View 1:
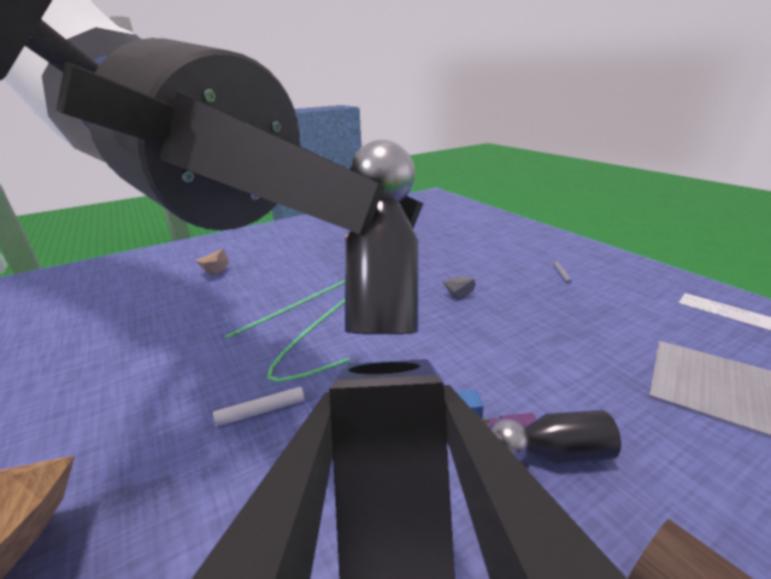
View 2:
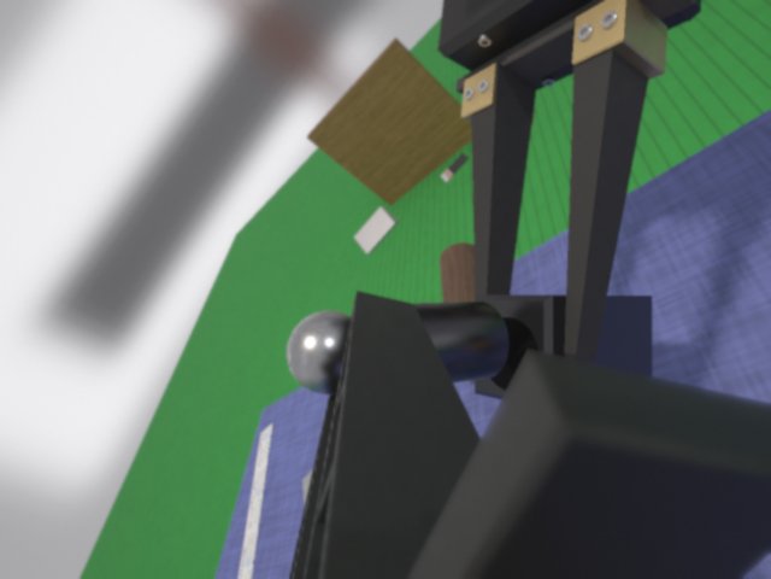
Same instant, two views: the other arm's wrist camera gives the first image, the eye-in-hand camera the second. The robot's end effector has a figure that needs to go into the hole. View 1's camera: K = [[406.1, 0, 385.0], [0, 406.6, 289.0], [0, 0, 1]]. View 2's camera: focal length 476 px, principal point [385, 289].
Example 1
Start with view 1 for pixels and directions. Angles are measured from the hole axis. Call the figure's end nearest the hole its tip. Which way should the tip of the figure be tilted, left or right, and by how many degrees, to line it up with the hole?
Right, 4 degrees

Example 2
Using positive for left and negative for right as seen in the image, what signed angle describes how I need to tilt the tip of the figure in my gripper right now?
-4°

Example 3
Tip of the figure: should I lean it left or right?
Right.

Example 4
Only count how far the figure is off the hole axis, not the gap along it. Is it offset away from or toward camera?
Toward

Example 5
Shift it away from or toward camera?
Away
